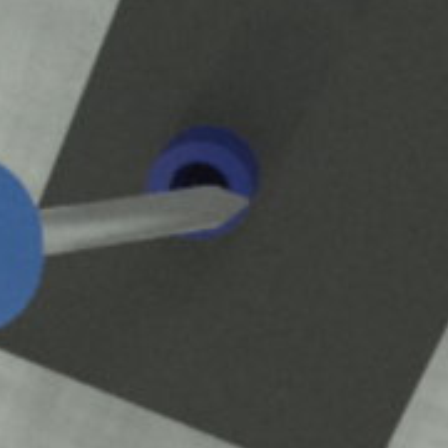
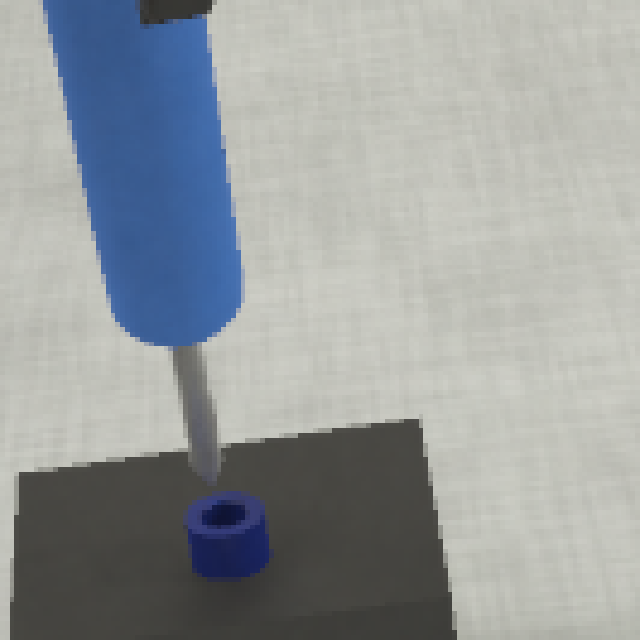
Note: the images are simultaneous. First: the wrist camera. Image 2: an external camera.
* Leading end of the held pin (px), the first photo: (246, 201)
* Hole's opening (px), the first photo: (198, 191)
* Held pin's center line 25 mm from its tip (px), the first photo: (44, 232)
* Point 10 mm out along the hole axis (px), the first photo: (179, 226)
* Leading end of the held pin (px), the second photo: (211, 483)
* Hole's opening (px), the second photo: (224, 513)
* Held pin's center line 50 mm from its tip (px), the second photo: (154, 173)
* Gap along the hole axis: 1 mm
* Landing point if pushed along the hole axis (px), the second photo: (213, 495)
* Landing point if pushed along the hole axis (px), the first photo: (248, 197)
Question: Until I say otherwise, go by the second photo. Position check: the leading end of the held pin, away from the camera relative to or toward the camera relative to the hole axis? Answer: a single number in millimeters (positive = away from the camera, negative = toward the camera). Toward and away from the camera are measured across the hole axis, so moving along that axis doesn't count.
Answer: +4
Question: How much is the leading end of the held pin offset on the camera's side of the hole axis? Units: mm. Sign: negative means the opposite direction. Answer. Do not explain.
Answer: -4
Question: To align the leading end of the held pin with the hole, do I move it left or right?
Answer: Right
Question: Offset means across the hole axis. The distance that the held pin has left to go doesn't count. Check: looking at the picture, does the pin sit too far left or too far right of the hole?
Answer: Too far left
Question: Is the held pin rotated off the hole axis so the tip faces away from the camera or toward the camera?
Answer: Away
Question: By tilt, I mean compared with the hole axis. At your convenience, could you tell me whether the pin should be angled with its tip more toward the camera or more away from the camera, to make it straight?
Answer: Toward
